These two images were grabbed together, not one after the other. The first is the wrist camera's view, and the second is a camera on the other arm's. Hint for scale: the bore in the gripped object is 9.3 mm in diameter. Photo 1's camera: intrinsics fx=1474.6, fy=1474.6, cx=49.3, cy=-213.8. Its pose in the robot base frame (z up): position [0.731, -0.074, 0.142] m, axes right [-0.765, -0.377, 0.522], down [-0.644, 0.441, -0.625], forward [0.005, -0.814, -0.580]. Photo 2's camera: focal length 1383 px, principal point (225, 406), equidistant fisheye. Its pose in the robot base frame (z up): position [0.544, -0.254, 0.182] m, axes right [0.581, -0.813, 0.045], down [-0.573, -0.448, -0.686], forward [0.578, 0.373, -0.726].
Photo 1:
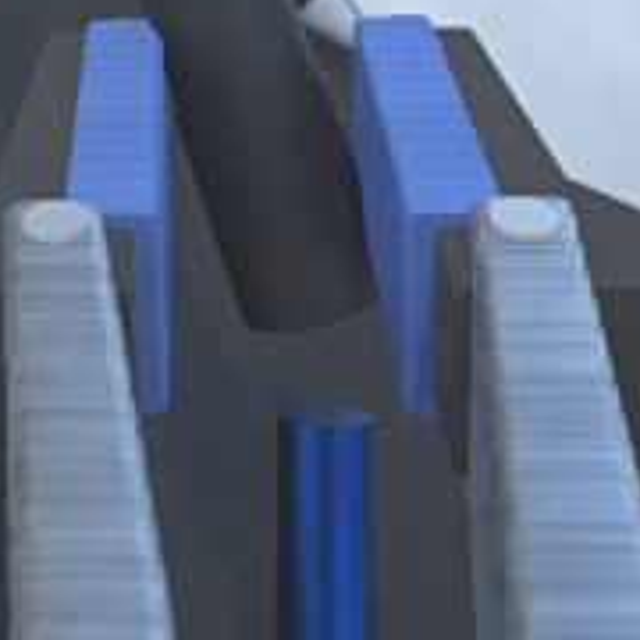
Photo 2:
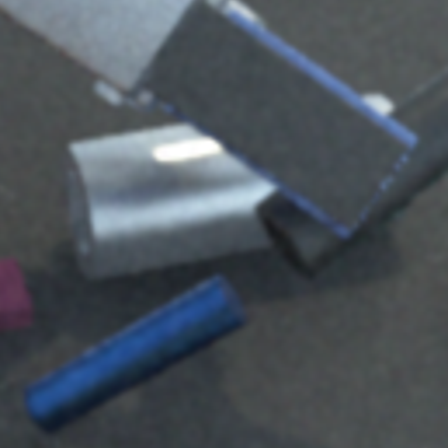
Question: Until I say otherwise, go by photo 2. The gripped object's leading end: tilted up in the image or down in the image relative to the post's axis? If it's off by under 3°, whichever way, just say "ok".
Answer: Down
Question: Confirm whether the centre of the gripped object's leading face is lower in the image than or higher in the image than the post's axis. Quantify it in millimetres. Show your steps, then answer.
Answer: Leading end at (281, 242), post at (232, 300)
Gap along the axis ≈ 10.8 mm
Pushed straight on, it lands at (220, 276)
Its miss has a component of 26.8 px up in the image
Scale that way ≈ 6.57 px/mm
Offset = 26.8 / 6.57 = 4.1 mm
So: Higher, 4.1 mm
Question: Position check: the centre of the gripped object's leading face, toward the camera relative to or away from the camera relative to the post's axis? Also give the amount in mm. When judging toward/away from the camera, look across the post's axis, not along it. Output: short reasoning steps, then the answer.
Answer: Photo 2: leading end at (281, 242), post at (232, 300)
Photo 1: leading end at (318, 299), post at (324, 414)
Let g be the gap along the axis, d the offset away from photo 2's camera, and s the offset downward in photo 2
s ≈ -4.1 mm
In photo 2 it looks 10.7 mm out along the axis: 0.98 g + 0.21 d = 10.7
In photo 1 it looks -0.5 mm across the axis (right is positive): -1.0 d - 0.09 s = -0.5
Solving: g = 10.7 mm, d = 0.9 mm
So: Away, 0.9 mm
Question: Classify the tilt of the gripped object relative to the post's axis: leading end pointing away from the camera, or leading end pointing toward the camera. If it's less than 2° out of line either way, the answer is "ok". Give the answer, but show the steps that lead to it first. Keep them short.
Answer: If it were straight, the gripped object would be seen about 81° from end-on
It's seen about 101° from end-on
Its back end leans 101 - 81 = 20° away from the camera, so its leading end points toward the camera
So: Toward
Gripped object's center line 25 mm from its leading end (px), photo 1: (228, 36)
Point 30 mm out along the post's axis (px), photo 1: (324, 82)
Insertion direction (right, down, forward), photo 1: [-0.03, 0.99, -0.16]
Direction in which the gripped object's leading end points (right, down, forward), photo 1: [0.32, 0.95, -0.07]
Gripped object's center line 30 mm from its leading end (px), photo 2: (433, 131)
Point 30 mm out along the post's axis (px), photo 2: (404, 204)
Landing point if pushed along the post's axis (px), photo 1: (318, 425)
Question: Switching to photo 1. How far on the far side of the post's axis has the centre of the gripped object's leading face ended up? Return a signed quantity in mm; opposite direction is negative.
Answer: -4.1
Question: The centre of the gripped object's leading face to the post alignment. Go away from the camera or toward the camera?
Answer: Away
